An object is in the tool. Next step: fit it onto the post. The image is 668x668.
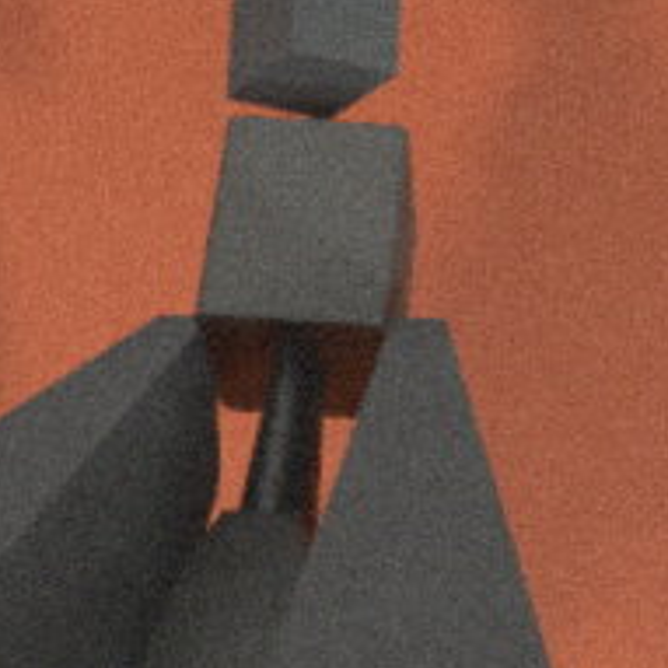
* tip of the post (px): (310, 87)
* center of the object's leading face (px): (327, 177)
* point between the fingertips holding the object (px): (306, 400)
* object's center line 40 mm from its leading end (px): (271, 577)
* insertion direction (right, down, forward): [0.01, -0.96, 0.27]
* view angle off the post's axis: 69°
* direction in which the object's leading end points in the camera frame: [0.06, -0.88, 0.48]
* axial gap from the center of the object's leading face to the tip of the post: 7.3 mm
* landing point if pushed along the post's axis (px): (330, 105)
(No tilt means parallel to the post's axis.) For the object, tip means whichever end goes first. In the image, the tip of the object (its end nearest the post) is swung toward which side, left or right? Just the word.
right
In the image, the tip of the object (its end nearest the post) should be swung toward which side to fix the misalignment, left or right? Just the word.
left
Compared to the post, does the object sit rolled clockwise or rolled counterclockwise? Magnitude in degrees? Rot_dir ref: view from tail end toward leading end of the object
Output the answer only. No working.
counterclockwise, 32°
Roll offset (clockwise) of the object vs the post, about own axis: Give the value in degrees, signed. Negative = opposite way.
-32
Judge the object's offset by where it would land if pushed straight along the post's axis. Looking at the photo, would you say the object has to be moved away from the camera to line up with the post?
No
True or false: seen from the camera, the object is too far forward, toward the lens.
False
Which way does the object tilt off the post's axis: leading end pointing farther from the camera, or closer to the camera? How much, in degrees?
farther, 12°
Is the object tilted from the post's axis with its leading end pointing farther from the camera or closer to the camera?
farther
